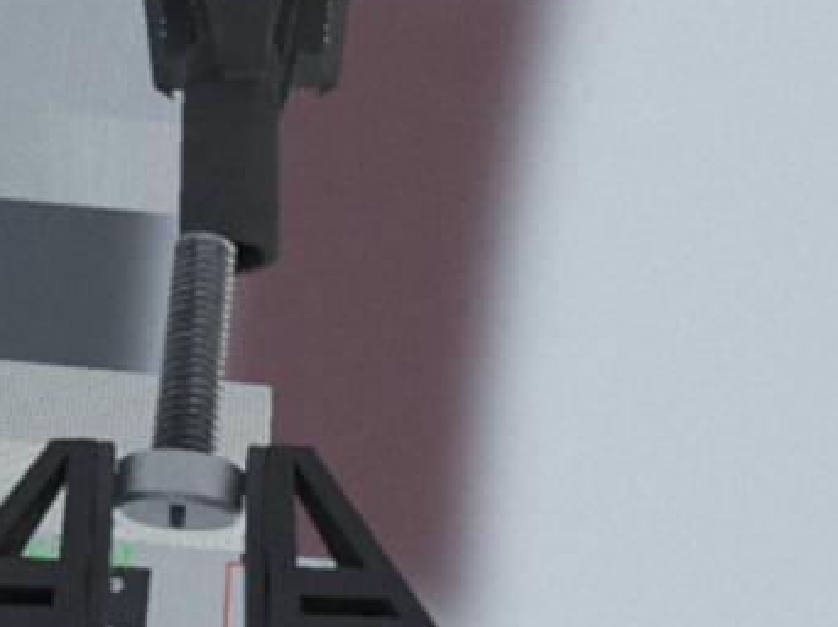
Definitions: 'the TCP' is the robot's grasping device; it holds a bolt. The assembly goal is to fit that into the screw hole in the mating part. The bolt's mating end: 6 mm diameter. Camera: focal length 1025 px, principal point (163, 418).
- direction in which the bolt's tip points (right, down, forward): [0.10, -0.93, 0.35]
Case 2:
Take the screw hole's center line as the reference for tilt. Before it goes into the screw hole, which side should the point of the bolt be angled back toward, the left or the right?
It should be angled back toward the left.
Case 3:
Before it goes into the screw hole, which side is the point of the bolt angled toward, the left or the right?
It's angled toward the right.
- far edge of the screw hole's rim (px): (228, 271)
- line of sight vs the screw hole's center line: 65.8°
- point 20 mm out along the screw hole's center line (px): (226, 452)
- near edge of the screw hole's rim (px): (229, 241)
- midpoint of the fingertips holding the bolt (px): (181, 451)
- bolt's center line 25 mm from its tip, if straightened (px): (200, 503)
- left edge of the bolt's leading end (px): (174, 245)
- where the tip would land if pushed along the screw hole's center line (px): (204, 242)
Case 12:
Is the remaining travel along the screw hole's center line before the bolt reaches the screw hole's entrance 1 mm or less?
yes
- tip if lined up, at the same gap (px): (228, 261)
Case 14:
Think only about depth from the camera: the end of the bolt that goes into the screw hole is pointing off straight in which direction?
Away from the camera
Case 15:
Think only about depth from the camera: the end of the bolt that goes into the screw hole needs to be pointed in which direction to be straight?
Toward the camera
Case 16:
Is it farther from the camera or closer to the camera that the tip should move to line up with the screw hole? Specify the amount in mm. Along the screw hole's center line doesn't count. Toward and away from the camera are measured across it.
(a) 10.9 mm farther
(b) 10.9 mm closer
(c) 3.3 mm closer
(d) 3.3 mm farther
d
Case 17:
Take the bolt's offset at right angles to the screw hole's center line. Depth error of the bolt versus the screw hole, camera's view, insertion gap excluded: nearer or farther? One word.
nearer
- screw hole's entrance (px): (228, 257)
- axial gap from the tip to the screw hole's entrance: 0.5 mm
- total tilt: 6.8°
